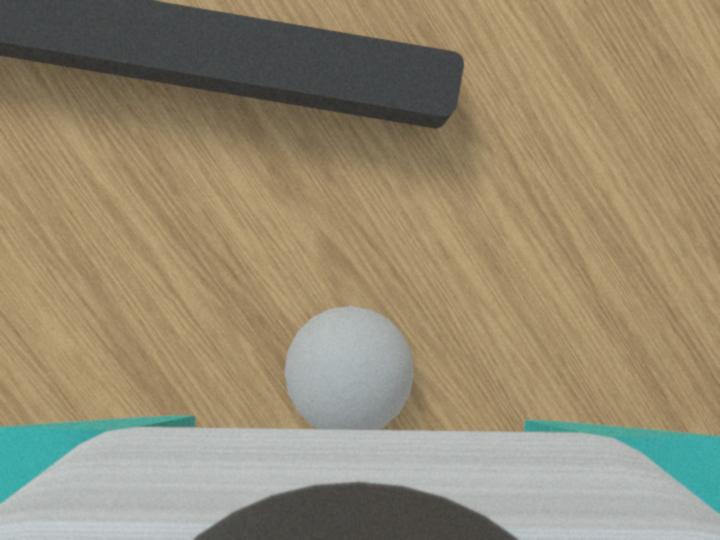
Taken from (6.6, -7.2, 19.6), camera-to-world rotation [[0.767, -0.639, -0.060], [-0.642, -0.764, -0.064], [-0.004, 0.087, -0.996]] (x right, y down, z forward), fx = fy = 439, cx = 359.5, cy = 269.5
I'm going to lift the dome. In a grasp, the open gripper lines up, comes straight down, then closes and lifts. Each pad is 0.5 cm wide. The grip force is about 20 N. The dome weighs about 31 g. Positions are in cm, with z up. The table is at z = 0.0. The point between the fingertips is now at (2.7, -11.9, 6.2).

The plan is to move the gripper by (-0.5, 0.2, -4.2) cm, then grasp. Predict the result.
It slips out of the fingers as they lift.

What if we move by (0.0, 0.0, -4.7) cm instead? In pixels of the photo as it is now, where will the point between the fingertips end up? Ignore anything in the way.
(360, 376)

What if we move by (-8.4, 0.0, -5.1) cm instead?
(214, 492)

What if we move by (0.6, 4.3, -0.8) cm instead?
(288, 305)

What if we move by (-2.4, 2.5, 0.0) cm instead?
(251, 413)

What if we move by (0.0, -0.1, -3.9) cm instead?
(362, 385)
